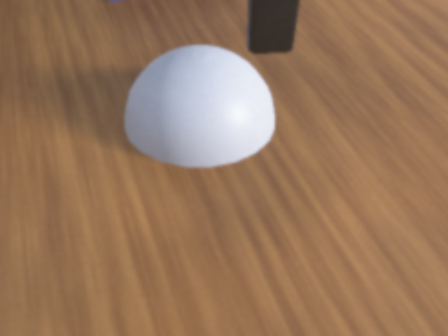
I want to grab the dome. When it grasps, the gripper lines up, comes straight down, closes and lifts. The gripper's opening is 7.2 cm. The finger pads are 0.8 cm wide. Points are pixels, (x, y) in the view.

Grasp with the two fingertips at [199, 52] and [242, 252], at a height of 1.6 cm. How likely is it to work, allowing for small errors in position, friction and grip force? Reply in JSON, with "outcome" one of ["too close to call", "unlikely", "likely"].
{"outcome": "unlikely"}
